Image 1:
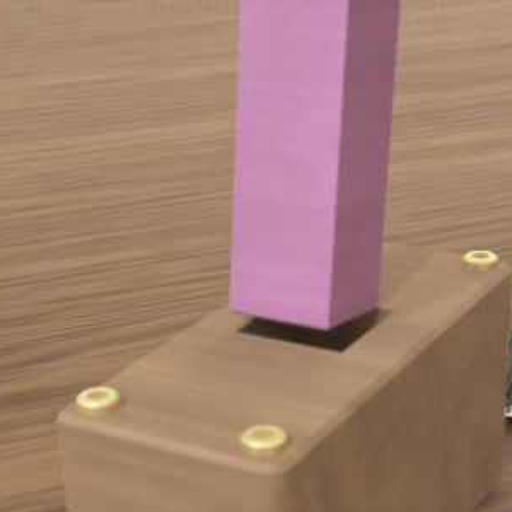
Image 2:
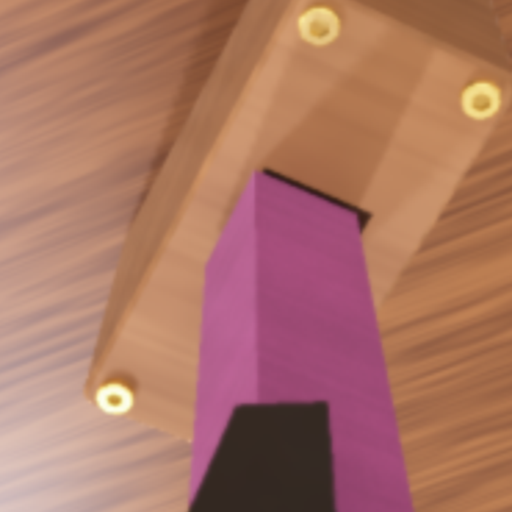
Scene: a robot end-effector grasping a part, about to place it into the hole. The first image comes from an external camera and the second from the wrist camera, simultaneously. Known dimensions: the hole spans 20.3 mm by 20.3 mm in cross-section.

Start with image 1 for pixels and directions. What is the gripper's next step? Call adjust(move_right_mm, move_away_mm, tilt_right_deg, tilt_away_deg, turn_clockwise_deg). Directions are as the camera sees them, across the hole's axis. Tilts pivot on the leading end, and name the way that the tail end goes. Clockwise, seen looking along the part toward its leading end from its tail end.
adjust(2.0, -0.8, -4, -8, 0)
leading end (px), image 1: (304, 311)
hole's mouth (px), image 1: (316, 321)
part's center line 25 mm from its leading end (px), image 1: (312, 165)
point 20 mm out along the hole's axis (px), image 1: (314, 209)
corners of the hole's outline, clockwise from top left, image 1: (235, 331), (292, 292), (394, 310), (341, 352)
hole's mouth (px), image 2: (292, 236)
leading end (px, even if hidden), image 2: (280, 237)
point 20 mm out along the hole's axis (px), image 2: (289, 313)
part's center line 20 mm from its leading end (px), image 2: (284, 300)
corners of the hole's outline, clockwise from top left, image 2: (264, 167), (373, 214), (319, 302), (213, 258)
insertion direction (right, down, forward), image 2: [0.00, -0.38, 0.92]
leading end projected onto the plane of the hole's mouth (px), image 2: (281, 232)
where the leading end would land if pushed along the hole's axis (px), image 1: (304, 319)
